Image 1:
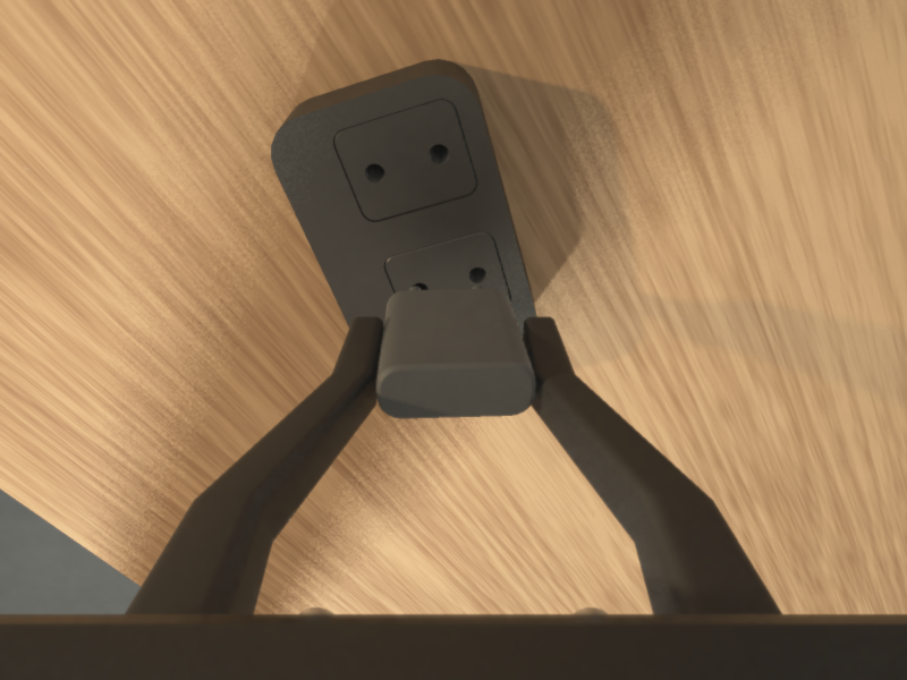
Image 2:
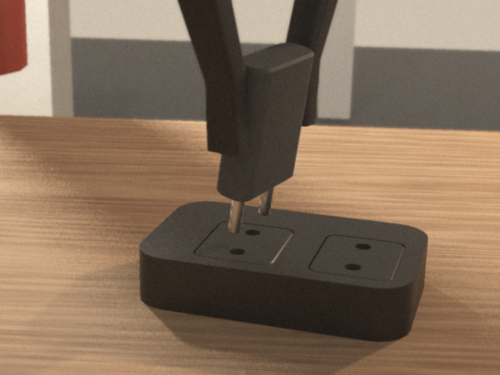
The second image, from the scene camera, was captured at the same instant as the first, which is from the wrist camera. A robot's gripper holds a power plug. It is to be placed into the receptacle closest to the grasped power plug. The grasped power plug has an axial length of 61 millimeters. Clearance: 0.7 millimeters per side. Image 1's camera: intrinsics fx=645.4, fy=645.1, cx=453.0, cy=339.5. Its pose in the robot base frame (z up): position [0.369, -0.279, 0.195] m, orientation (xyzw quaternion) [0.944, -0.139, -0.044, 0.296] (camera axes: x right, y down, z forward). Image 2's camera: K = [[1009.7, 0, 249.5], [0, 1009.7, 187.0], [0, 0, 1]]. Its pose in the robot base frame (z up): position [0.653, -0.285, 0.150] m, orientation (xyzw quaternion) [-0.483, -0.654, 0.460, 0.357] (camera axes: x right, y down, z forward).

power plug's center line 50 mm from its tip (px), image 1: (454, 369)
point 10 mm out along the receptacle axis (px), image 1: (448, 299)
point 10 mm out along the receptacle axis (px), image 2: (245, 214)
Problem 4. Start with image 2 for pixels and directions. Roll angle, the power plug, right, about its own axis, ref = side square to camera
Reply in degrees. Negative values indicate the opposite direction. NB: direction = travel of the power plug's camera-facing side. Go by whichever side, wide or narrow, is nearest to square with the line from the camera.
-29
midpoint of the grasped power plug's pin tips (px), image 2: (249, 222)
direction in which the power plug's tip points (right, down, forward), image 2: [-0.14, 0.89, 0.44]
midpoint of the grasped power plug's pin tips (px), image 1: (446, 291)
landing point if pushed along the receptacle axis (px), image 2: (248, 242)
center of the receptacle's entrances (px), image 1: (448, 283)
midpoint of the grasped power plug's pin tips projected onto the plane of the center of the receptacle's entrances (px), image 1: (447, 279)
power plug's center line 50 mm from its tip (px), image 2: (270, 87)
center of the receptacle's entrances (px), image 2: (245, 241)
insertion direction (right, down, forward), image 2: [-0.02, 0.95, 0.32]
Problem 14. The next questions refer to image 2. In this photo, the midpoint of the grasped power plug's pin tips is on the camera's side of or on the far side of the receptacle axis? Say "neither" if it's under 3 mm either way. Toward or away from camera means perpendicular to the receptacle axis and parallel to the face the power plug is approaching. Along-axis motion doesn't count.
neither
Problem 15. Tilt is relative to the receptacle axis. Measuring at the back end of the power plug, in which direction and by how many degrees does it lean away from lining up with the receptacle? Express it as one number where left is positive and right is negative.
-7°
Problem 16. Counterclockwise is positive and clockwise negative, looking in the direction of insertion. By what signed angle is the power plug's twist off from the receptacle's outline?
-17°
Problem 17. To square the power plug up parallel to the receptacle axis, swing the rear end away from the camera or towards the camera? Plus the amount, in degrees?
away, 7 deg
